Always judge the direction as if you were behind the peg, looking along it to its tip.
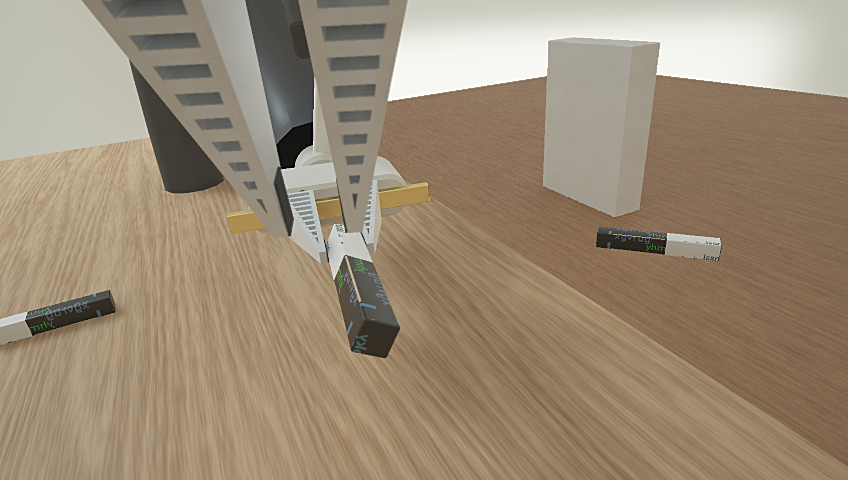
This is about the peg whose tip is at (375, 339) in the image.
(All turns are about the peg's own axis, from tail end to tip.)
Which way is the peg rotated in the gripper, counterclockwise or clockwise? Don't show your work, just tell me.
counterclockwise
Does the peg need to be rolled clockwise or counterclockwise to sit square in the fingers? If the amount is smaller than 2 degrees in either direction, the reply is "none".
clockwise
